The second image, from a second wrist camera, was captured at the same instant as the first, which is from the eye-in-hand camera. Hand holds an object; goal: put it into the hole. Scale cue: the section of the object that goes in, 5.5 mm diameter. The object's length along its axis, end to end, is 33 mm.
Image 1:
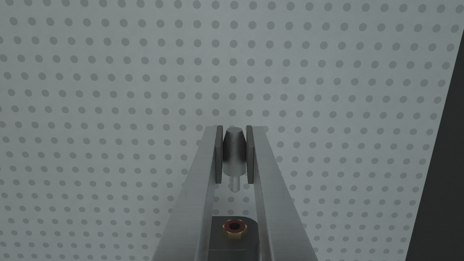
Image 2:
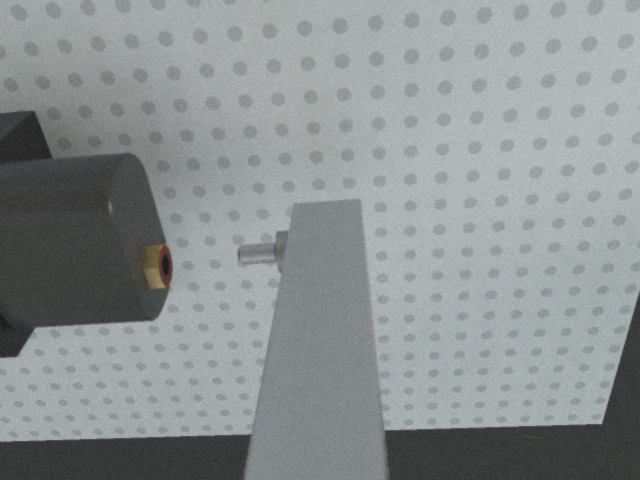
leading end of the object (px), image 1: (234,190)
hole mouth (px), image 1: (234,226)
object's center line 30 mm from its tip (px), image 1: (234,135)
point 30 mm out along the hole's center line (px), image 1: (234,175)
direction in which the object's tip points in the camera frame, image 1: [0.01, 0.94, 0.35]
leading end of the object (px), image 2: (239,255)
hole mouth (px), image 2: (165,265)
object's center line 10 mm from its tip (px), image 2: (275,252)
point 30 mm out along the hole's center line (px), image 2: (274,258)
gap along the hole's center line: 2.0 cm
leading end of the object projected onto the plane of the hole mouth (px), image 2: (168,259)
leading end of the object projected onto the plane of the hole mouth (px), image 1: (234,222)
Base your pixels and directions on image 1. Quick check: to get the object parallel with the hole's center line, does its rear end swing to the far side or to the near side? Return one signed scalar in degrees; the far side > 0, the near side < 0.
0.0
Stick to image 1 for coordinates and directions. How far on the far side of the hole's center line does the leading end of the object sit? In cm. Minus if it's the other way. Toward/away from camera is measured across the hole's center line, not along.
0.3
